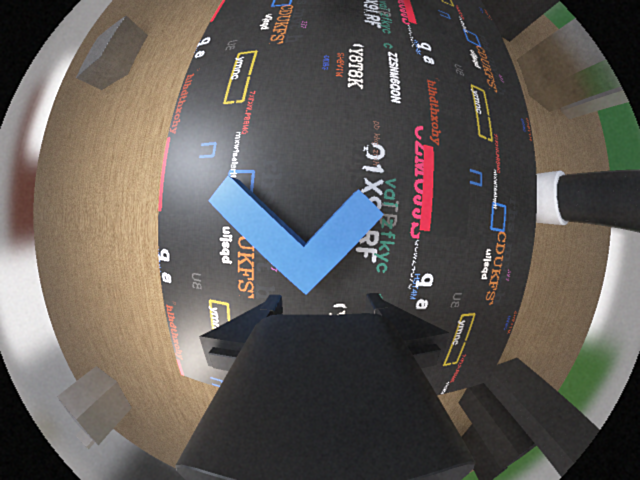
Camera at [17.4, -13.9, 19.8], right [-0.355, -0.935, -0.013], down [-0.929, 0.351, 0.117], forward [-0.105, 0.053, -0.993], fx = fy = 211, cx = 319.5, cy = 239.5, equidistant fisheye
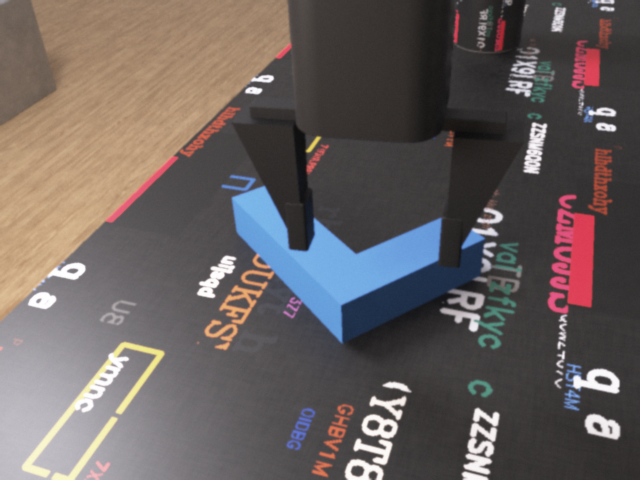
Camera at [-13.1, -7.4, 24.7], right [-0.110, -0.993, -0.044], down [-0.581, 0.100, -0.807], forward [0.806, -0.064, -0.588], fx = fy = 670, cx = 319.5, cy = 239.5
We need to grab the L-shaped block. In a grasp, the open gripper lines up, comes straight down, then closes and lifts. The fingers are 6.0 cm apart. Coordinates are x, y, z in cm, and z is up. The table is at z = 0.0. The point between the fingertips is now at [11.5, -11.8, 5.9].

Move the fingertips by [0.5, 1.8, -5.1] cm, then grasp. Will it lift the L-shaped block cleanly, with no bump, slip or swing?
No

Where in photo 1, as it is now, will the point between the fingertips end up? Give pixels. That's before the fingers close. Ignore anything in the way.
[304, 284]
